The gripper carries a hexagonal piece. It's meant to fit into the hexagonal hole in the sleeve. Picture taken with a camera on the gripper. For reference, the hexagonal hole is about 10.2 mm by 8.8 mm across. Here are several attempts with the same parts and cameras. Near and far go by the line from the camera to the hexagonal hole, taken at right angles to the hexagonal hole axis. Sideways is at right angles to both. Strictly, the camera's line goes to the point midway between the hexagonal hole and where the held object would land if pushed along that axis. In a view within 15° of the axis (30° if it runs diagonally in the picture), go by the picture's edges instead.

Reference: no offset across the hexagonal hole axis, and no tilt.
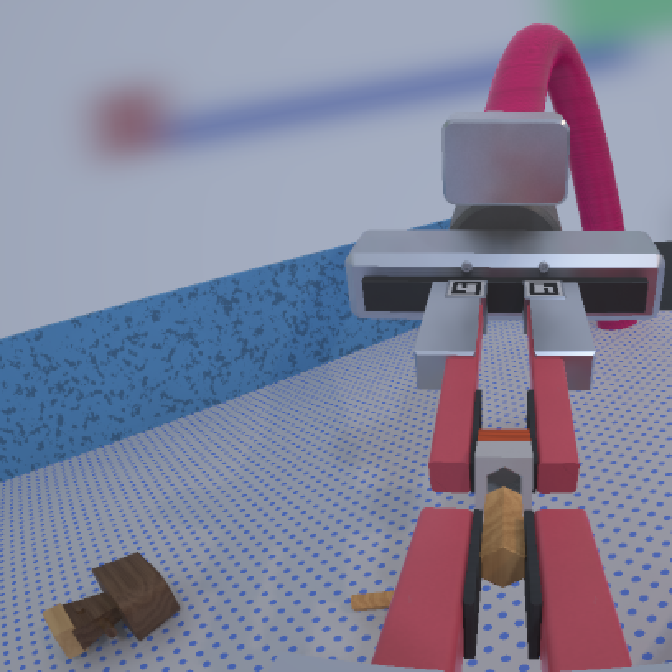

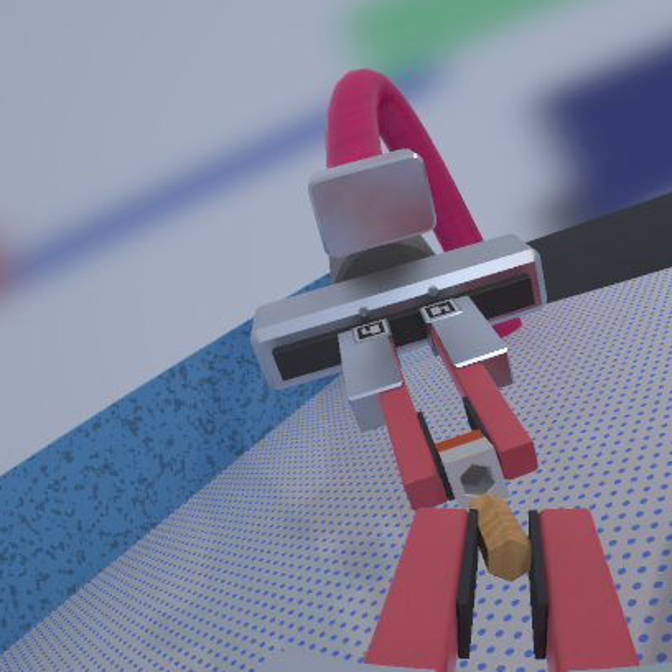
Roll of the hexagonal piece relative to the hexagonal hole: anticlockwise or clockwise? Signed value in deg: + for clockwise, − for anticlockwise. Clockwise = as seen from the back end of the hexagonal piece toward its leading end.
16.7

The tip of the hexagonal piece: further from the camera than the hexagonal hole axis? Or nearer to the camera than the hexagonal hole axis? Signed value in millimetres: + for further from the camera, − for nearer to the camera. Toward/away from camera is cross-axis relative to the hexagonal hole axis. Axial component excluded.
-2.0

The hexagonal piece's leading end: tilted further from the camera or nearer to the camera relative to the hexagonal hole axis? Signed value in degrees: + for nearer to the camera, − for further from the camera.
-2.7

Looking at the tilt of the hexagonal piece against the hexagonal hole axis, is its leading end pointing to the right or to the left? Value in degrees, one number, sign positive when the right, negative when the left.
2.0

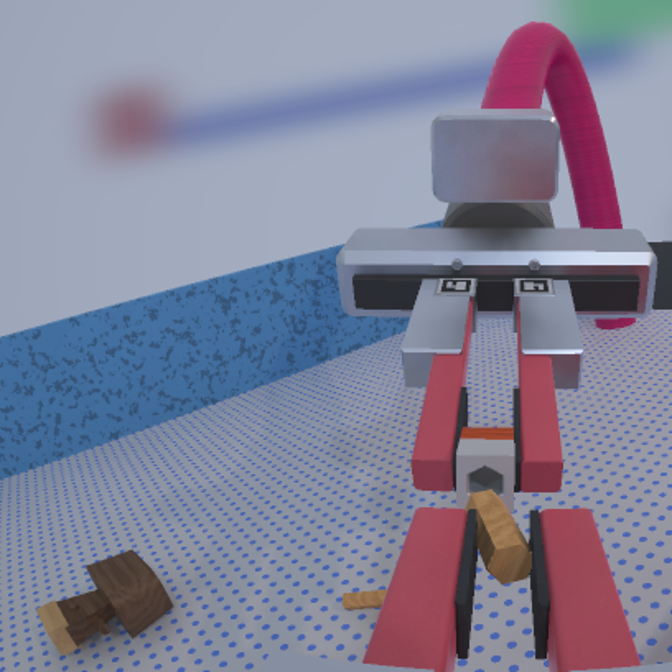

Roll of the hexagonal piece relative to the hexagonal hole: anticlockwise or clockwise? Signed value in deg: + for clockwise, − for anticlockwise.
20.9

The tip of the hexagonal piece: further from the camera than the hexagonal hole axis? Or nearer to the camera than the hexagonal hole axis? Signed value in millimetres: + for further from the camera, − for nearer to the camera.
1.6

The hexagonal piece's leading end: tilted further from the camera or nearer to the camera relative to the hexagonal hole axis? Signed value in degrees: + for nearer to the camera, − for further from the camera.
-3.7

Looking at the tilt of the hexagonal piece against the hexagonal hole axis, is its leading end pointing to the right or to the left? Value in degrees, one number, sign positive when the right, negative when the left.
-12.4

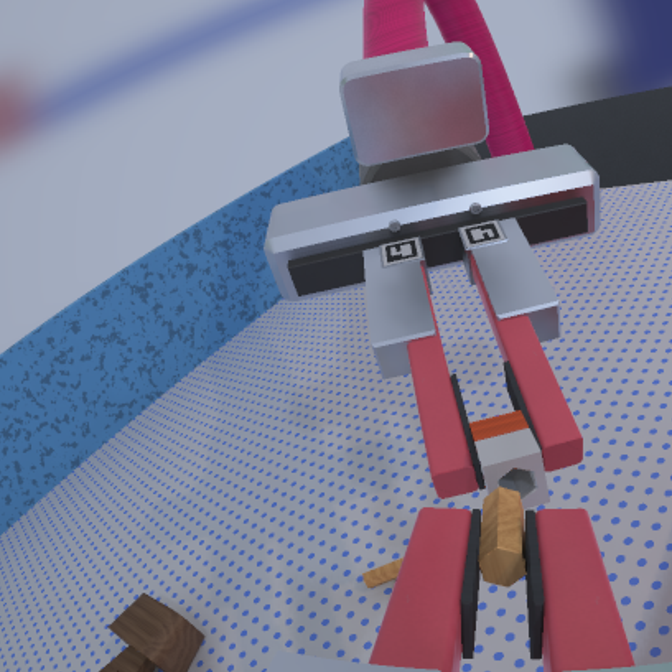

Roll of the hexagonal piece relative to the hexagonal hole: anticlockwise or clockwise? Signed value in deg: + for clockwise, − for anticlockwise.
-1.0

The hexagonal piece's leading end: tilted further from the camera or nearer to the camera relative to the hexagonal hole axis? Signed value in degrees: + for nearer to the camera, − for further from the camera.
-13.4

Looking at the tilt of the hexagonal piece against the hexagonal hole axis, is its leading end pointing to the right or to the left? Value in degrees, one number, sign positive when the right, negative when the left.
7.6

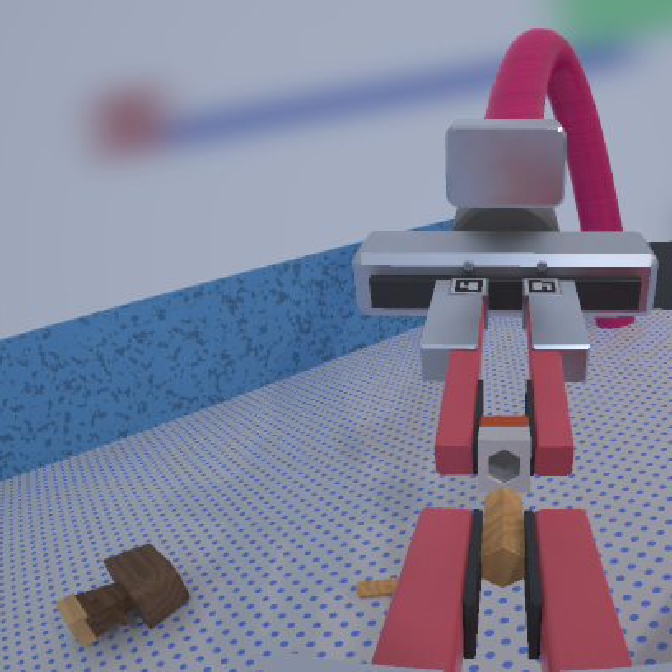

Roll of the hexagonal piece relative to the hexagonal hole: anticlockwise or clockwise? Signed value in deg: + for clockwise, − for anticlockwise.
0.0

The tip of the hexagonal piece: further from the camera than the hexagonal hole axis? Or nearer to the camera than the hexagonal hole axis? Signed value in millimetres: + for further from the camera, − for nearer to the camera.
0.1

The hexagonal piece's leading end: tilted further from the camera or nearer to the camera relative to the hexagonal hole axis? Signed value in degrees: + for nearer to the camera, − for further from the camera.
0.0

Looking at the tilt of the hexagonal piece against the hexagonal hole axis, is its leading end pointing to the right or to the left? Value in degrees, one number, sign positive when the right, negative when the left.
0.0

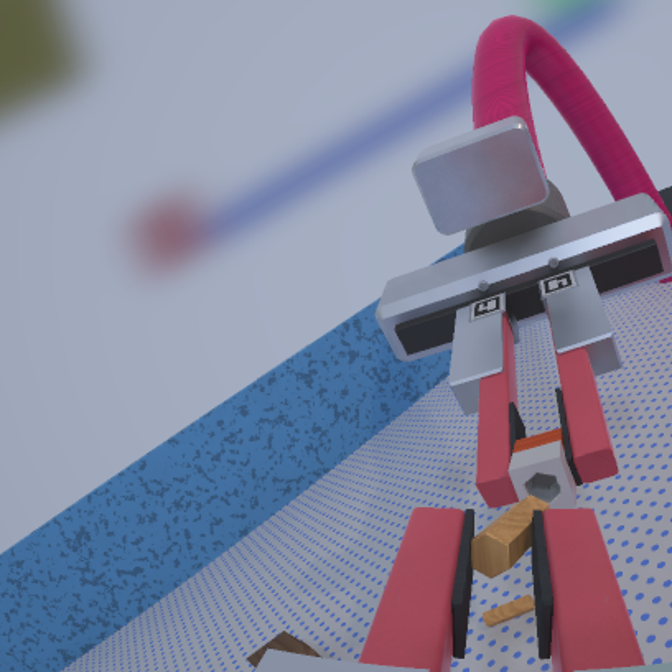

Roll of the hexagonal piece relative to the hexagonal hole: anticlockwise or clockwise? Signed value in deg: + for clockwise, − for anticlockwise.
10.3

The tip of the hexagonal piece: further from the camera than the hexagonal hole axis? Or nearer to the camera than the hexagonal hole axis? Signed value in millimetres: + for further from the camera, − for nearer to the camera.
-3.5

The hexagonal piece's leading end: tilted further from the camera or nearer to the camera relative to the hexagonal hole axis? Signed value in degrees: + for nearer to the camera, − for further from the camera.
-9.7

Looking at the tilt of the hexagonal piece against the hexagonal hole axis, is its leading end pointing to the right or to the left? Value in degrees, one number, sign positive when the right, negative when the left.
14.3

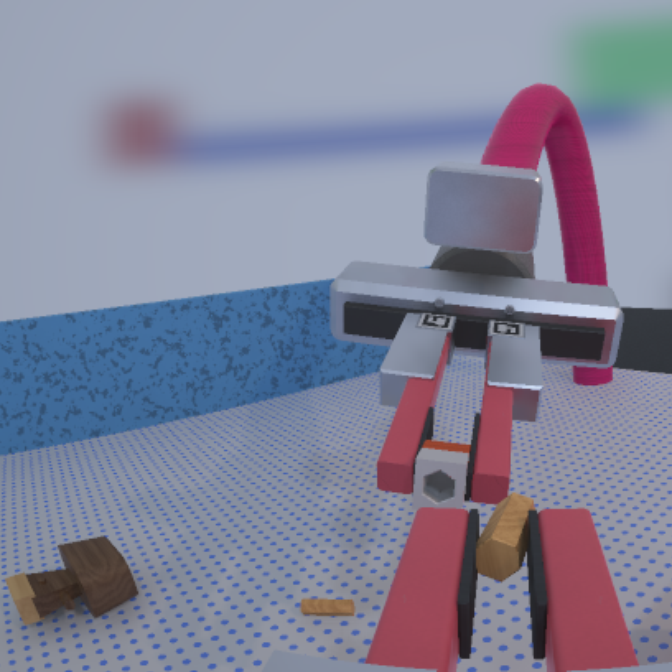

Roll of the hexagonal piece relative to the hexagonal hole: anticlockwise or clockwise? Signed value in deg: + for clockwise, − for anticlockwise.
-17.1

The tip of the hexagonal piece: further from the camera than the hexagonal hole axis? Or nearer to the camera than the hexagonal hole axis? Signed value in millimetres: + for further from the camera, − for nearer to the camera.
-6.6

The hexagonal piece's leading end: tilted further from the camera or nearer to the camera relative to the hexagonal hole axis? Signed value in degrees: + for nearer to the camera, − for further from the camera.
0.0

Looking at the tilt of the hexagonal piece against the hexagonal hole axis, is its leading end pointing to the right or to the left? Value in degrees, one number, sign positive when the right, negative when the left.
9.5
